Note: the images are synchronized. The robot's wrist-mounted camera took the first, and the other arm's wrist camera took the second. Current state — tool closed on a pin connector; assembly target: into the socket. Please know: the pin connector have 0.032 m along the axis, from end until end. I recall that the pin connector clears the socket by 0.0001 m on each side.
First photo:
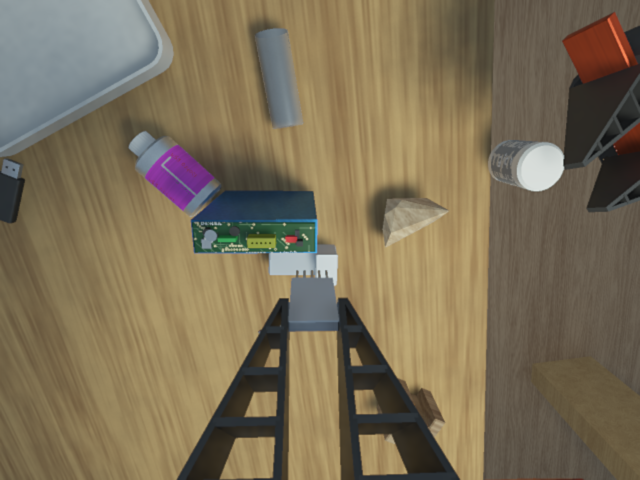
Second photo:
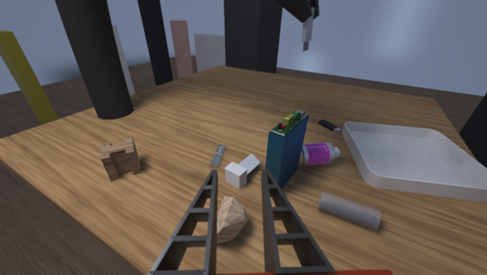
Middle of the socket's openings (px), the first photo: (261, 243)
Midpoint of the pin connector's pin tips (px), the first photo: (311, 271)
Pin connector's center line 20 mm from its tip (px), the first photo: (312, 301)
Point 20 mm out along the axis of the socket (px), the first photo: (256, 255)
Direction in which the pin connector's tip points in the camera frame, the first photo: [-0.04, -0.39, 0.92]
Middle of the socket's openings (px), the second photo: (289, 116)
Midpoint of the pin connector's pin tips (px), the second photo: (305, 50)
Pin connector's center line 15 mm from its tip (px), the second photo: (307, 31)
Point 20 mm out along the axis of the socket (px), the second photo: (292, 101)
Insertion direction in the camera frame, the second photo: [-0.02, 0.85, 0.53]
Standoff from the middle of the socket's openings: 81 mm
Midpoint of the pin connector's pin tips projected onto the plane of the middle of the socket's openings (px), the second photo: (292, 128)
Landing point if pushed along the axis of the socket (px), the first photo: (309, 215)
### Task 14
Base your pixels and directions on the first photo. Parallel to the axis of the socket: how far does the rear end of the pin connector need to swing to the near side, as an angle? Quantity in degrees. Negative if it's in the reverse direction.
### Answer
5.0
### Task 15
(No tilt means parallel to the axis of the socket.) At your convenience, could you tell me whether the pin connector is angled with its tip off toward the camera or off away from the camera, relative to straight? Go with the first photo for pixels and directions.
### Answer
Toward
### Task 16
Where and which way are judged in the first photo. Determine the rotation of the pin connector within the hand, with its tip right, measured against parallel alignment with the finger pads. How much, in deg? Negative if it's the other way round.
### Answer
0.1
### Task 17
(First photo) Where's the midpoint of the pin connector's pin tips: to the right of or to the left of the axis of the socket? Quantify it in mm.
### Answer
24 mm right
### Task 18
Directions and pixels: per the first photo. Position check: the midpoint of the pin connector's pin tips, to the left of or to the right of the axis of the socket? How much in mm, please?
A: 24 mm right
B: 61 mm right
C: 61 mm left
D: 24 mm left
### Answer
A
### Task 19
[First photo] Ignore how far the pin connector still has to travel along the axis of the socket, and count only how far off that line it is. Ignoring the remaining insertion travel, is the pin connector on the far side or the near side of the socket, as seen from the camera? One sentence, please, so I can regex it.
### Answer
It is on the near side.
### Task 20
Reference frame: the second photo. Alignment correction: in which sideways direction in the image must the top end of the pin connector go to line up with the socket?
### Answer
Right
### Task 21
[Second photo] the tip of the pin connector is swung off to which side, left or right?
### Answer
right
